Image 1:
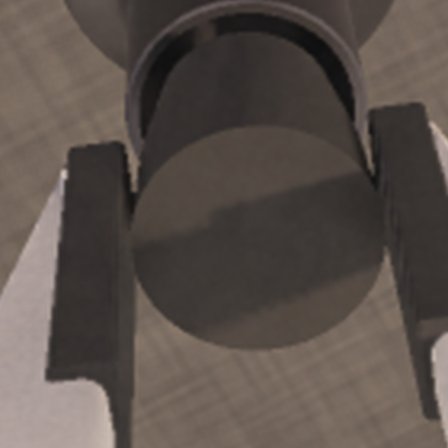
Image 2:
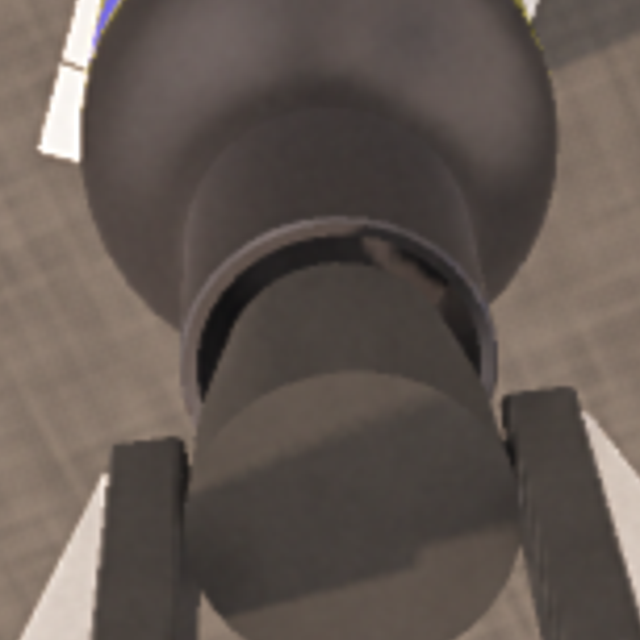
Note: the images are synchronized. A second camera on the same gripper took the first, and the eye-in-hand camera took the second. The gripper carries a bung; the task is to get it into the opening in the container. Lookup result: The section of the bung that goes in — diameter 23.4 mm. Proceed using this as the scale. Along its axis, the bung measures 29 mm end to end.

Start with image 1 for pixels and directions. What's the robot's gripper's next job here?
It's lined up and straight, so guide it straight in.
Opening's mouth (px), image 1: (247, 113)
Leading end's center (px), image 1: (246, 113)
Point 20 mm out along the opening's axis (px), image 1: (255, 199)
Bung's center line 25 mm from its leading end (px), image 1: (257, 223)
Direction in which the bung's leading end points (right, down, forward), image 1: [-0.06, -0.45, 0.89]
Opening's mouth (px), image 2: (339, 368)
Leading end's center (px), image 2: (340, 370)
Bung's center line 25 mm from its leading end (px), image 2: (351, 504)
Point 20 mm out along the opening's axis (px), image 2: (348, 472)
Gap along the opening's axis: 0.000 m
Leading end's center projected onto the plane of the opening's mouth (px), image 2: (339, 369)
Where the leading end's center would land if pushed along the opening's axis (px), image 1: (246, 112)
